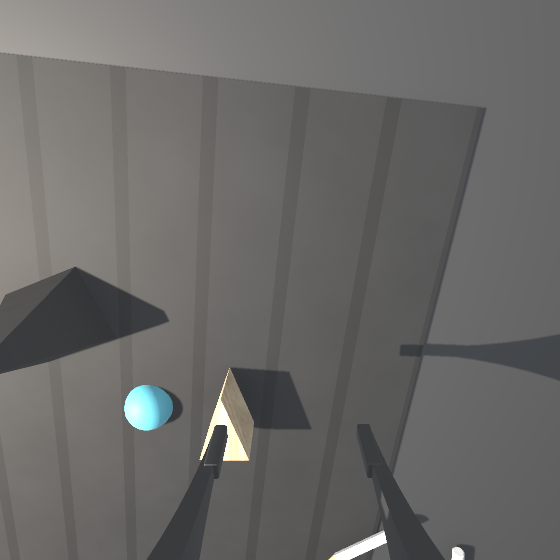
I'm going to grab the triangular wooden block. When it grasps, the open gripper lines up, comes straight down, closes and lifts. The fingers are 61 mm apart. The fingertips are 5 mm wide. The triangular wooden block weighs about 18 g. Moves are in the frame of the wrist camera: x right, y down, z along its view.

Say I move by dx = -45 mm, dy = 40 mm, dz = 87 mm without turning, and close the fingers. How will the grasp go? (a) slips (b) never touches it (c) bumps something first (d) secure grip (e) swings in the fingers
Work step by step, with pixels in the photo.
Open fingertips: (183, 435) and (268, 434)
Their height above the table: 19 mm
Way in: clear.
The fingers overlap it by 19 mm from their tips.
Width at the pads: 31 mm
Once gripped, the pads press on it about 20° from head-on.
Weight: about 18 g
Center of mass: (227, 421), 12 mm horizontally from the middle of where it's gripped
The pads can hold that.
Answer: d

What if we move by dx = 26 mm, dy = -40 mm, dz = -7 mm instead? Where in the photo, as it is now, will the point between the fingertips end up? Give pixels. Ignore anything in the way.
(349, 349)

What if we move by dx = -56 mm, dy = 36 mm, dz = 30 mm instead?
(189, 472)

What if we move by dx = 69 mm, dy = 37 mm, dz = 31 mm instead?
(413, 473)

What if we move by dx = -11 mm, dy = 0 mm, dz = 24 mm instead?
(269, 412)

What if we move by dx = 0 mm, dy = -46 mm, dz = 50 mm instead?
(289, 321)

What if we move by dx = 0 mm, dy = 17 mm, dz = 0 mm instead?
(291, 466)

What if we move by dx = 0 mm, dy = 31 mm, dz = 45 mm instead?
(289, 450)

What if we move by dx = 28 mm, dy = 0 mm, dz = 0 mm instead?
(350, 430)
